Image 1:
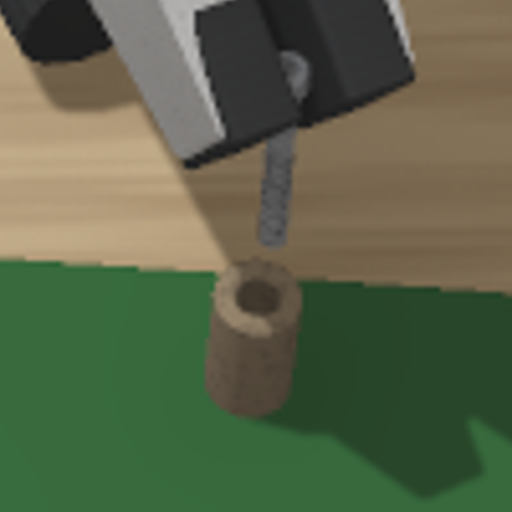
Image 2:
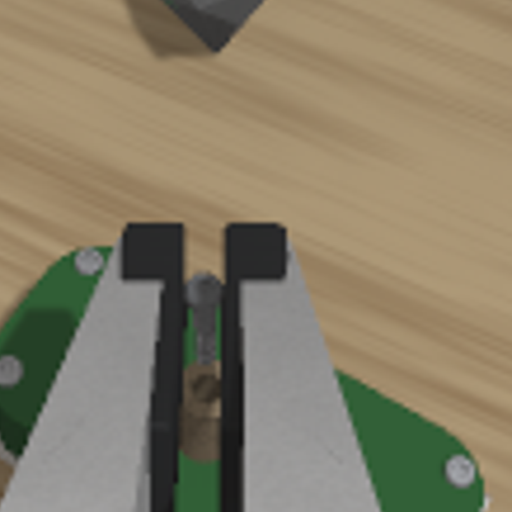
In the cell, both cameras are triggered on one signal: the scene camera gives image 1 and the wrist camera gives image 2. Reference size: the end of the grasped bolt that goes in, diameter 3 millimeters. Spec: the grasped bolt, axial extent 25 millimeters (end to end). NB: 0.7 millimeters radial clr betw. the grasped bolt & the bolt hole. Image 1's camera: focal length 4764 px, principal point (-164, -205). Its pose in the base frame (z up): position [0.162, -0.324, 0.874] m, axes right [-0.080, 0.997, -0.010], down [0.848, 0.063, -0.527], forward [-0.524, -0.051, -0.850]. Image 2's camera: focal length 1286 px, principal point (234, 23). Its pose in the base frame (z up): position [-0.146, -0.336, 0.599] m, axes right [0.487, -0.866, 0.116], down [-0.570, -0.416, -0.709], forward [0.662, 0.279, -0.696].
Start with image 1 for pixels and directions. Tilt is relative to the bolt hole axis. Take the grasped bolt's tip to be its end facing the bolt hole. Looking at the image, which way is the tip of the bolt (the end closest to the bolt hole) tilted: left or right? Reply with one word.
right
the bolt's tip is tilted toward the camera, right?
yes
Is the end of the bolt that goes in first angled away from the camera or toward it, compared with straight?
toward
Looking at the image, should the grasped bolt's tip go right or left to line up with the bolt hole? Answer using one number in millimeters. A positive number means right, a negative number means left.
-1
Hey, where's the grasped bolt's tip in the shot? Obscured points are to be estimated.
(272, 238)
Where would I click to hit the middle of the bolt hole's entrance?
(258, 295)
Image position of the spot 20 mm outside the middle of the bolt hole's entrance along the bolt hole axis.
(272, 187)
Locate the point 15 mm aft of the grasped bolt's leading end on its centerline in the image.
(280, 137)
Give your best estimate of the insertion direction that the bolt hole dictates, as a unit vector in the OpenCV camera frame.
[0.00, 0.62, 0.79]
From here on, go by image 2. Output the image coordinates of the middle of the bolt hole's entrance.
(208, 386)
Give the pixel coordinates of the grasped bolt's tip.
(206, 355)
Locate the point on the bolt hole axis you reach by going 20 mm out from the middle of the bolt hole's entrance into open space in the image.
(215, 321)
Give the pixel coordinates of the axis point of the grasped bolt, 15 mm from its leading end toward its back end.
(204, 317)
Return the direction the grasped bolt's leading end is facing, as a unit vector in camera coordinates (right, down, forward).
[-0.01, 0.53, 0.84]
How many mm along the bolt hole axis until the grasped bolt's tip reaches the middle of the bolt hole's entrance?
10 mm
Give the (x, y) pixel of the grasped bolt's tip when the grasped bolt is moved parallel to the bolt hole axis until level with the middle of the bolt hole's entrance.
(202, 386)
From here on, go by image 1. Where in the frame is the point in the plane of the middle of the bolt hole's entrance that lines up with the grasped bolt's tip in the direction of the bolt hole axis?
(265, 291)
